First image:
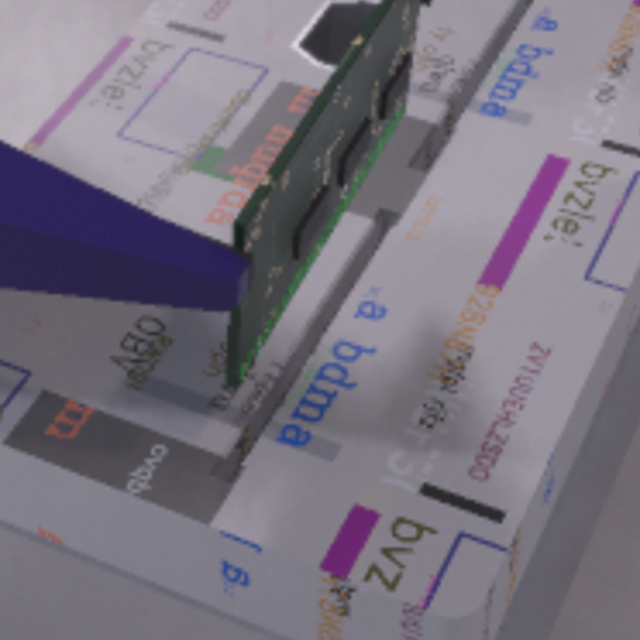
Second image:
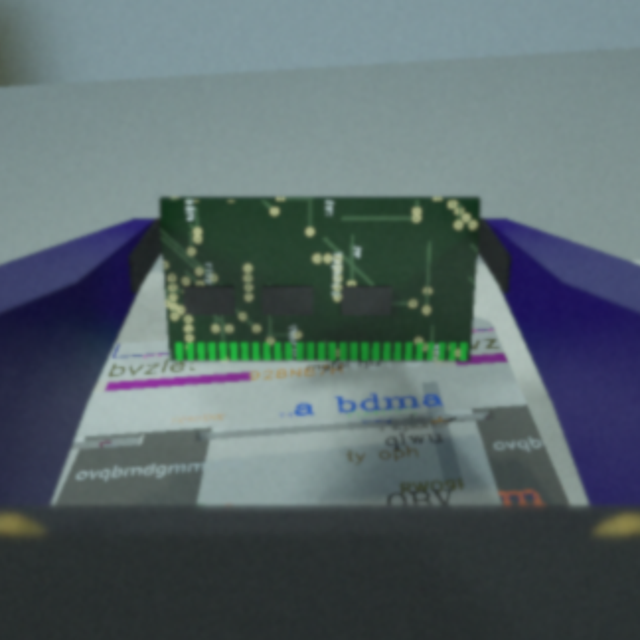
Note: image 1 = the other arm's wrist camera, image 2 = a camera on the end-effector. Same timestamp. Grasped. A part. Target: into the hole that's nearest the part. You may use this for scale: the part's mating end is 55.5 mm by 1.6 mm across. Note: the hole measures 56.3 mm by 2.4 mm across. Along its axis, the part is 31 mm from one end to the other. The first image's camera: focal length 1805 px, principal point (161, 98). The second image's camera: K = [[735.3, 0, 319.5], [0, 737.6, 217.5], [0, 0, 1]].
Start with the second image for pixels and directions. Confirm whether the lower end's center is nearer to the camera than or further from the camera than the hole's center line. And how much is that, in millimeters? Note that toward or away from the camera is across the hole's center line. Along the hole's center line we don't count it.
0 mm
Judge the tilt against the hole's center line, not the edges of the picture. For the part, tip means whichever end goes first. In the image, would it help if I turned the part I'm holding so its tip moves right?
Yes
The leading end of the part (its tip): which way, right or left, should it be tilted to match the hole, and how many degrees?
Right, 5°
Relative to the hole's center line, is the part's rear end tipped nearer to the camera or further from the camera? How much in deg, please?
Further, 5°
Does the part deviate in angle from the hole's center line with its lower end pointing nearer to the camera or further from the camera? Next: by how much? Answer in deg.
Nearer, 5°
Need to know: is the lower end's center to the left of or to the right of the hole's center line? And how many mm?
Left, 3 mm
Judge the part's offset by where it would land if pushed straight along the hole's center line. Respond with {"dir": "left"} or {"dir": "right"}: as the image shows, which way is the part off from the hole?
{"dir": "left"}
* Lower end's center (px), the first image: (321, 240)
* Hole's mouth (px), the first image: (312, 334)
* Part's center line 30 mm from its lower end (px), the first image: (337, 80)
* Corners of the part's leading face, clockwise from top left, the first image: (393, 113), (403, 117), (239, 386), (227, 381)
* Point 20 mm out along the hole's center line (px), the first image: (314, 227)
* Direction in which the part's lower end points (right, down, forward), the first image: [0.00, 0.71, 0.70]
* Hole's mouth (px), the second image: (343, 424)
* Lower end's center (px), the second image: (320, 360)
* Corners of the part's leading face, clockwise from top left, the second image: (175, 358), (464, 358), (466, 362), (173, 362)
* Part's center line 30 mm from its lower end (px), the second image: (320, 203)
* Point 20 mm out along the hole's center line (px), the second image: (335, 334)
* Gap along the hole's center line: 15 mm
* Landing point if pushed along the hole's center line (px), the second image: (326, 426)
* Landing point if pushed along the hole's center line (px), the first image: (320, 318)
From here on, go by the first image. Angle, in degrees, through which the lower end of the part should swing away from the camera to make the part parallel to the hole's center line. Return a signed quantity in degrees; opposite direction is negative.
-7
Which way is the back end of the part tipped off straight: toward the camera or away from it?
The back end is tipped toward the camera.
